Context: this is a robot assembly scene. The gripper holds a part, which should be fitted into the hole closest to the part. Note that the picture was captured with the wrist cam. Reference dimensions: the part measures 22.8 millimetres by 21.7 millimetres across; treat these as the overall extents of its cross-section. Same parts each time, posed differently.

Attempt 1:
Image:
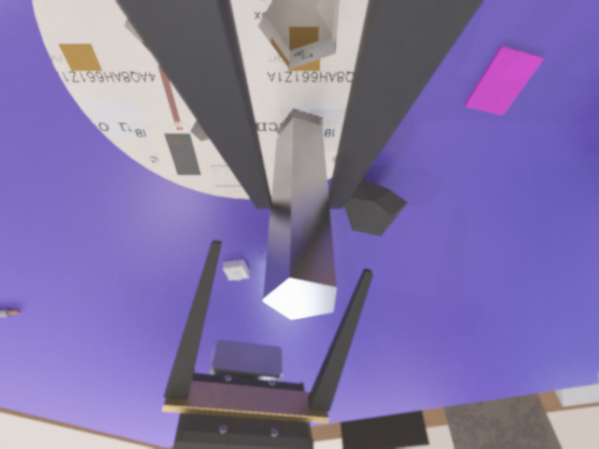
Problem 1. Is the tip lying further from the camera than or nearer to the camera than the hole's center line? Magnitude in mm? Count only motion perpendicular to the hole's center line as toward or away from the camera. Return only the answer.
0.0 mm
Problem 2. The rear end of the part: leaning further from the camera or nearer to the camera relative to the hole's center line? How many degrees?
0 degrees
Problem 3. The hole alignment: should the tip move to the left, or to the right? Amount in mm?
0.0 mm
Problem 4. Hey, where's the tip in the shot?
(301, 138)
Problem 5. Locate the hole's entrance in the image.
(301, 131)

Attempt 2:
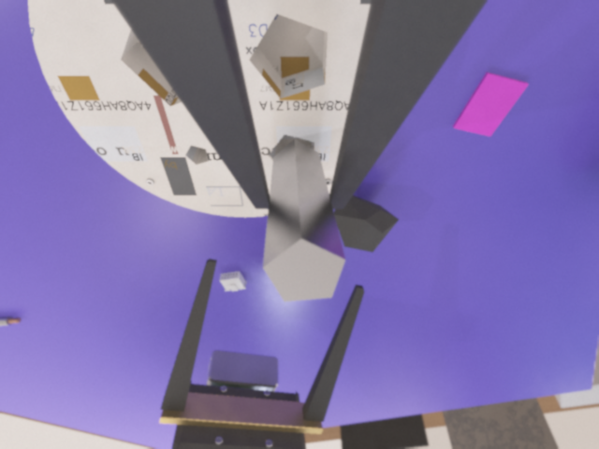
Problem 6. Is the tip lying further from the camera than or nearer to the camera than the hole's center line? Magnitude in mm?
1.1 mm further
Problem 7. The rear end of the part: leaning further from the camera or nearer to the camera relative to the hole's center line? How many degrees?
16 degrees nearer
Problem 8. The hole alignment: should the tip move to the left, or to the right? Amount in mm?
1.8 mm left
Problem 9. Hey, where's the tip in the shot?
(296, 162)
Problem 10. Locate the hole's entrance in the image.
(293, 155)
